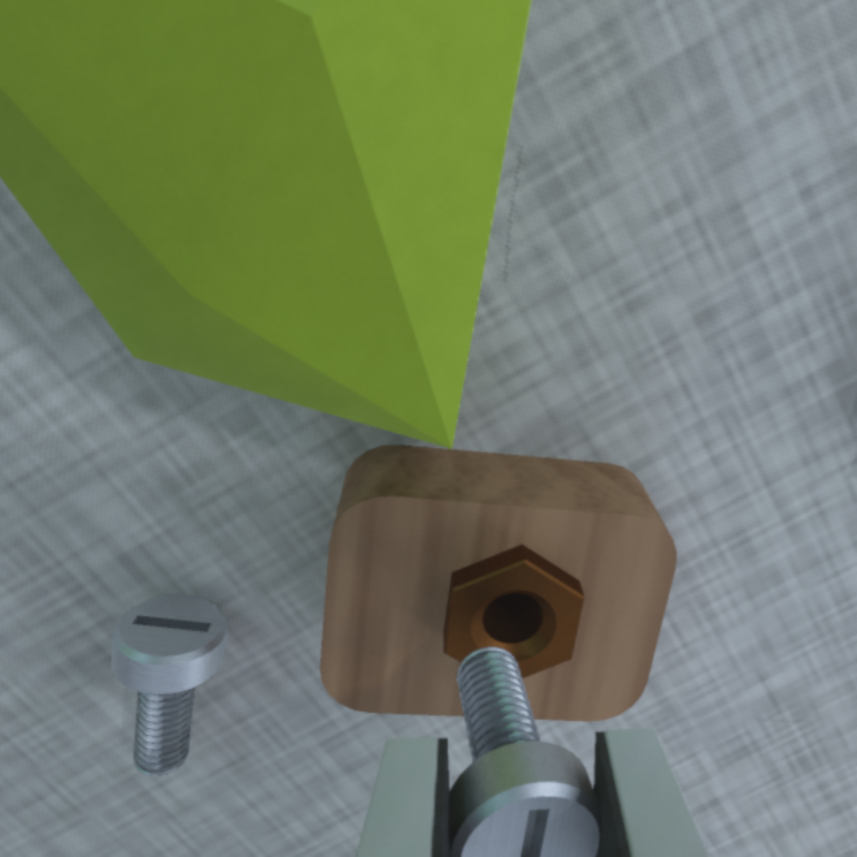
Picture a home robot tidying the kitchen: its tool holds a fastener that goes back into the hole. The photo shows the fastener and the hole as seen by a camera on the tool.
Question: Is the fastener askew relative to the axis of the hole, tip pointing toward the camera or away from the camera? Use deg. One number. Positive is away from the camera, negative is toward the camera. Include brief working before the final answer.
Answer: If it were straight, the fastener would be seen about 41° from end-on
It's seen about 41° from end-on
Its tail end leans 41 - 41 = 0°
Answer: 0
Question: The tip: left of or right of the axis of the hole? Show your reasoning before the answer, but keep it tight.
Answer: Tip at (487, 670), hole at (514, 626)
Gap along the axis ≈ 6.7 mm
Pushed straight in, it lands at (484, 642)
Its miss has a component of 31.5 px left
Scale that way ≈ 6.0 px/mm
Offset = 31.5 / 6.0 = 5.2 mm
Answer: Left
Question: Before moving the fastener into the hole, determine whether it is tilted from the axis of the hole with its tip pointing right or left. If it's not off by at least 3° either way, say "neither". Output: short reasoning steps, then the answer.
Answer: Tip at (487, 670)
30 mm back along its center line: (528, 841)
If it were straight, that would be at (503, 847)
The difference has a component of 25.3 px right
At about 8.29 px/mm, that's 25.3 / 8.29 = 3.1 mm
Its tail end leans asin(3.1 / 30) = 6° that way, so its tip points left
Answer: Left
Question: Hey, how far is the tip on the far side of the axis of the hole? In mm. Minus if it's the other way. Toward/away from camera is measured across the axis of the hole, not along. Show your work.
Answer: Tip at (487, 670), hole at (514, 626)
Gap along the axis ≈ 6.7 mm
Pushed straight in, it lands at (484, 642)
Its miss has a component of 11.6 px away from the camera
Scale that way ≈ 4.92 px/mm
Offset = 11.6 / 4.92 = 2.4 mm
Answer: 2.4
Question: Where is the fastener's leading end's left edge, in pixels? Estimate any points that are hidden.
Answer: (457, 677)
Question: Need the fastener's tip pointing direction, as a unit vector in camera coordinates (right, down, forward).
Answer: [-0.20, -0.31, 0.93]
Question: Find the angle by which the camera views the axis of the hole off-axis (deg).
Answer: 39
